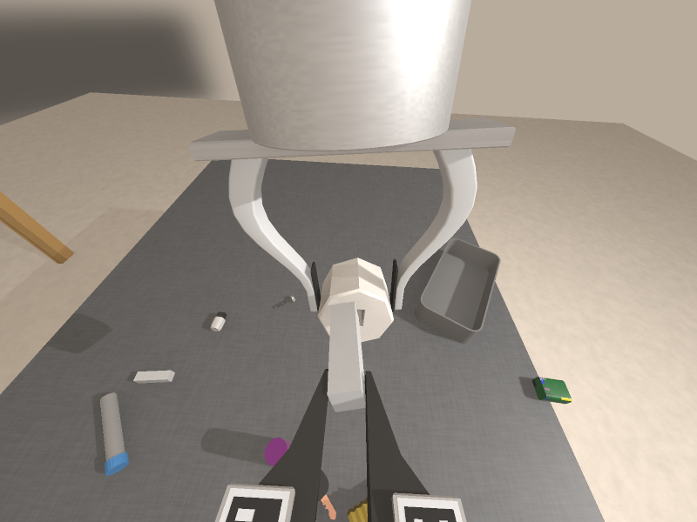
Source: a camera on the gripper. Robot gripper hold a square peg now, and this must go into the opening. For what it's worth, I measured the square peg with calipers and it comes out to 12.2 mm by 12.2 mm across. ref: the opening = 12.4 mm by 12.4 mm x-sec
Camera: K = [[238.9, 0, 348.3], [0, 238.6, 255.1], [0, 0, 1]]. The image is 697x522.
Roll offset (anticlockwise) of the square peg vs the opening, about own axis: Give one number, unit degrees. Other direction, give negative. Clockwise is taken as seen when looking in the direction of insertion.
15
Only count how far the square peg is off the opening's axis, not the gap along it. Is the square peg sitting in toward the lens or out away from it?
in
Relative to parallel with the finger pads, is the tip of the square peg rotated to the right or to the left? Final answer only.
Left
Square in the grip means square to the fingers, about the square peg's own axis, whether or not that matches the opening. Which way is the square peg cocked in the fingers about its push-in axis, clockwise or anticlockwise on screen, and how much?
anticlockwise, 14°
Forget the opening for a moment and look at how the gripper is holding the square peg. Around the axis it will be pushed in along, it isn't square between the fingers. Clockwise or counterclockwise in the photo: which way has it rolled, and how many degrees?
counterclockwise, 14 degrees
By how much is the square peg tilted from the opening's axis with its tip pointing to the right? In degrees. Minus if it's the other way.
-2
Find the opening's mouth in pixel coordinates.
(351, 318)
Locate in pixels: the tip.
(345, 311)
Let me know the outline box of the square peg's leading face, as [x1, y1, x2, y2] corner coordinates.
[331, 301, 358, 321]
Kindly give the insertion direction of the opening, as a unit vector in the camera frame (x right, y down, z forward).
[0.00, -0.52, 0.86]
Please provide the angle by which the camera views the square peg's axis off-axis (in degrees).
45
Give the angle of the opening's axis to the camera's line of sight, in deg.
46
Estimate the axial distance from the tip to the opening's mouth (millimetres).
1.5
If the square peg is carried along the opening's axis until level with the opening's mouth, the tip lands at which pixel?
(345, 309)
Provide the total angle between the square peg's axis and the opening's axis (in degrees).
2
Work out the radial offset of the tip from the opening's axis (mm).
7.1
